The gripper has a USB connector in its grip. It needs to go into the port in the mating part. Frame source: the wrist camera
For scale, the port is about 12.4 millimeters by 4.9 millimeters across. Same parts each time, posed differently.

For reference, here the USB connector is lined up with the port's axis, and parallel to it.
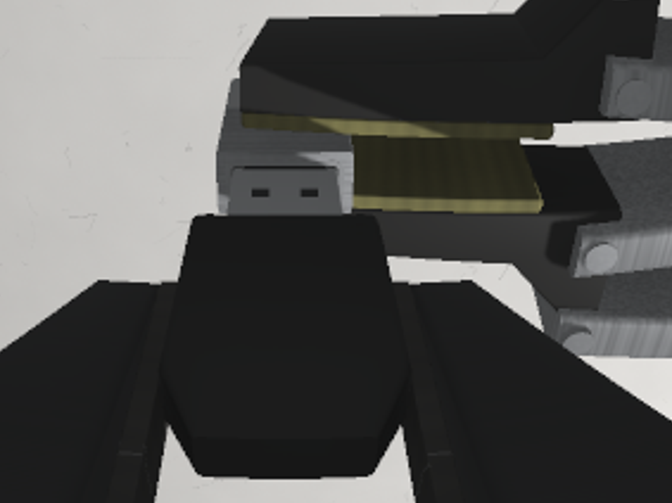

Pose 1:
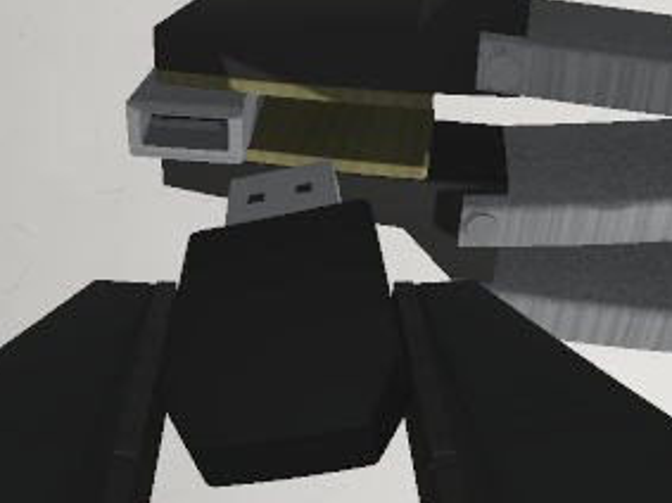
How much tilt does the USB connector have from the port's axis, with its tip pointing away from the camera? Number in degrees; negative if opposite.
2

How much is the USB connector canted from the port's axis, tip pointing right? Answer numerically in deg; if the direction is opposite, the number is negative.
-5
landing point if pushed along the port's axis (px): (293,142)

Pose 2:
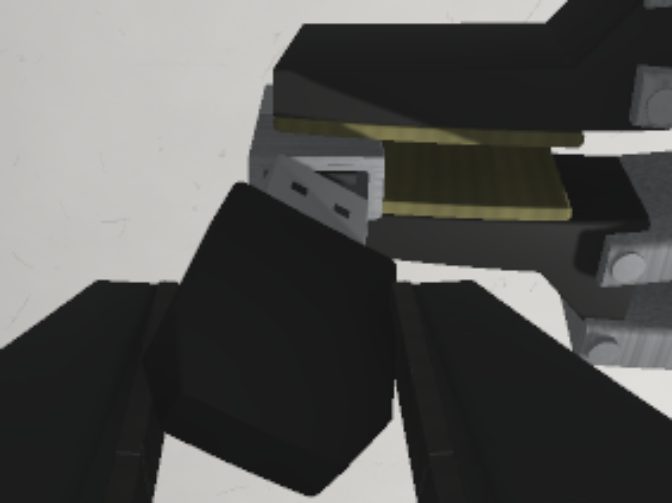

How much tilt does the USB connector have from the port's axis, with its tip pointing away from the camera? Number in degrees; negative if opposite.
1

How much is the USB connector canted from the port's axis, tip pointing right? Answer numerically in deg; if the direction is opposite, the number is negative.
5
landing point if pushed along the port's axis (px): (316,188)

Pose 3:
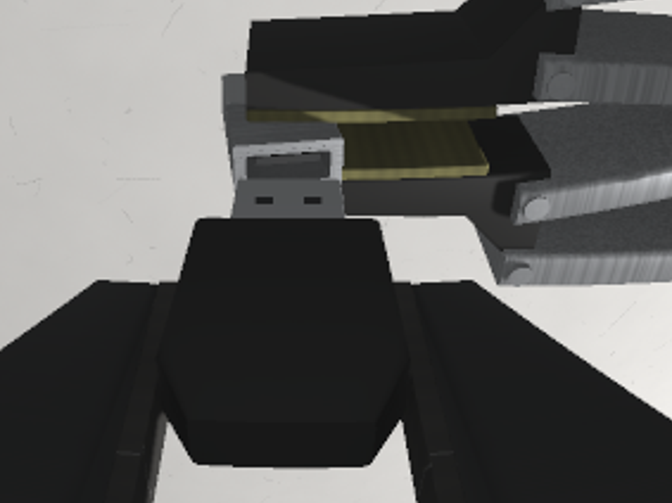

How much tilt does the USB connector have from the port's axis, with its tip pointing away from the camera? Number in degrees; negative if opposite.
11

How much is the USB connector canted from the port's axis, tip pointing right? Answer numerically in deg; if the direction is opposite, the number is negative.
7
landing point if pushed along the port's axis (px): (269,124)

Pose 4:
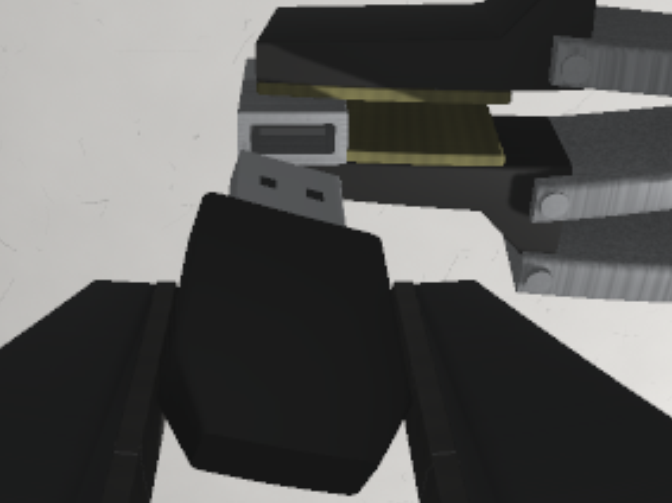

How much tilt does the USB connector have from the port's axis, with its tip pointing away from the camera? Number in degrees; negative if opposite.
-3

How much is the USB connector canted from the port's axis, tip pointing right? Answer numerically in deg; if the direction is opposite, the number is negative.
0
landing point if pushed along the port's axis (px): (285,110)

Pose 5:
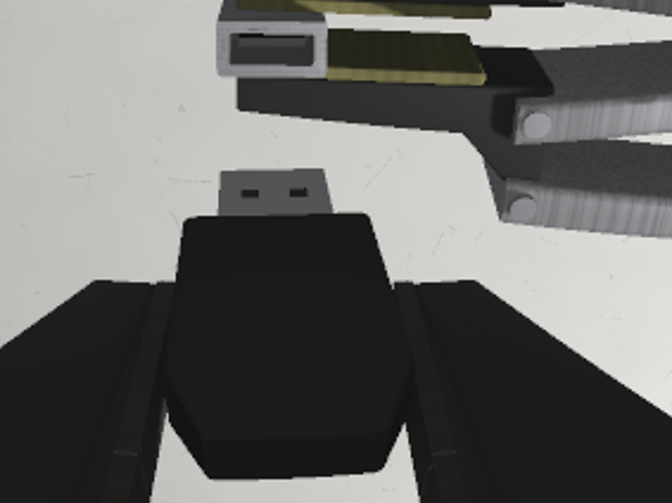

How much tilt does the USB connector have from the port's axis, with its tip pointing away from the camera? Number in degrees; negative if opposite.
0

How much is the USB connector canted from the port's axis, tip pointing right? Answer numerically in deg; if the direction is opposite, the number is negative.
-2
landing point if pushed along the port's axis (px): (272,106)

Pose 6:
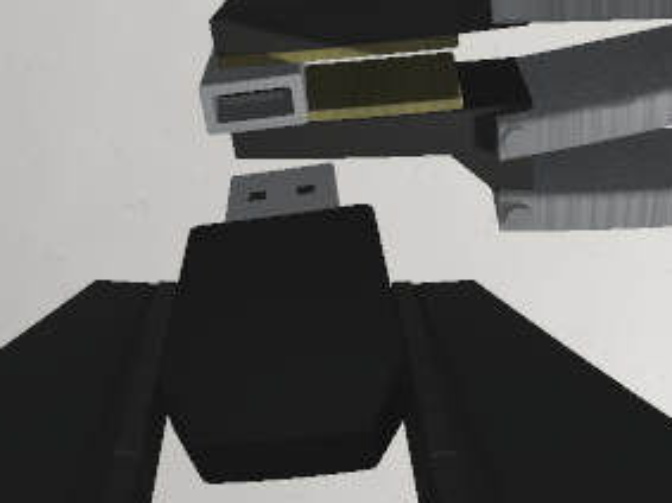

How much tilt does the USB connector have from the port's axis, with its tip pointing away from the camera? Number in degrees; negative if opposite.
1

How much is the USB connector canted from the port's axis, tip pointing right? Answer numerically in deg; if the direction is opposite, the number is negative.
-1
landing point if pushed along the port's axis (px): (287,93)

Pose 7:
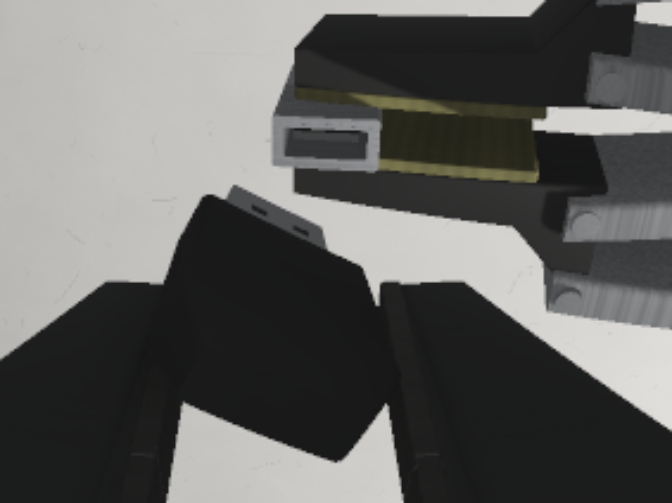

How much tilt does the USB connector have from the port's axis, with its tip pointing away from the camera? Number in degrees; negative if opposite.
15

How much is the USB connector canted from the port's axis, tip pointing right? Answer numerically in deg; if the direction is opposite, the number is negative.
-7
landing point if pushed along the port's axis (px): (293,143)
